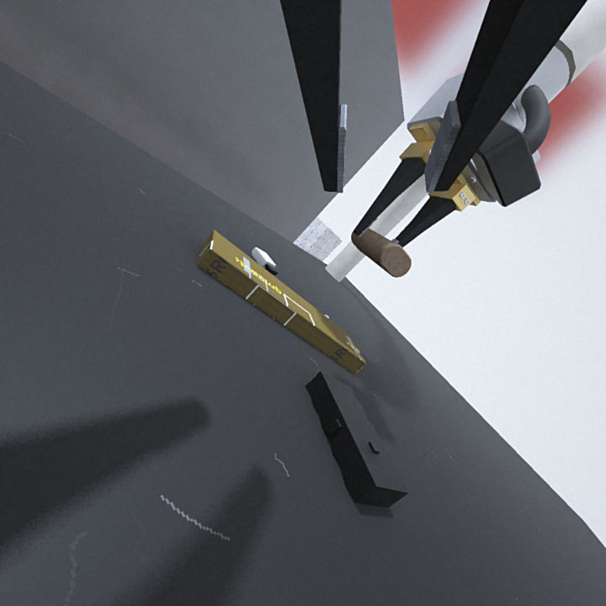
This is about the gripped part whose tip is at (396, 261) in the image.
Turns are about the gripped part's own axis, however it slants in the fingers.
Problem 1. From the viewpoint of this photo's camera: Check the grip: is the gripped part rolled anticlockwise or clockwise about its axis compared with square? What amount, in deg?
Clockwise, 2°
